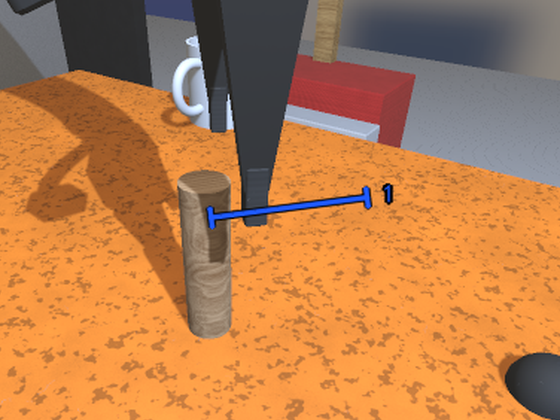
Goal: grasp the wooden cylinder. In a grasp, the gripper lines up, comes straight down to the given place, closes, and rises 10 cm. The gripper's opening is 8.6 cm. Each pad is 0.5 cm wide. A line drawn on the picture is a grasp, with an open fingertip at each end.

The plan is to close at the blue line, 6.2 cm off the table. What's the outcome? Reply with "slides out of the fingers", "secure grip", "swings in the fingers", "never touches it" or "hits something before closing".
hits something before closing
